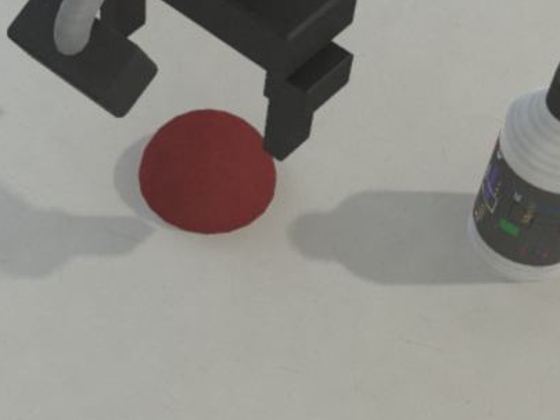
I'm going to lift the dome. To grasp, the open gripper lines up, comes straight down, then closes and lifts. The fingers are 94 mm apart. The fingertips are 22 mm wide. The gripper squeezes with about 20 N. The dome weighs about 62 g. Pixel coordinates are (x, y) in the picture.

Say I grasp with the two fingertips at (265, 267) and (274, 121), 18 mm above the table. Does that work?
No.
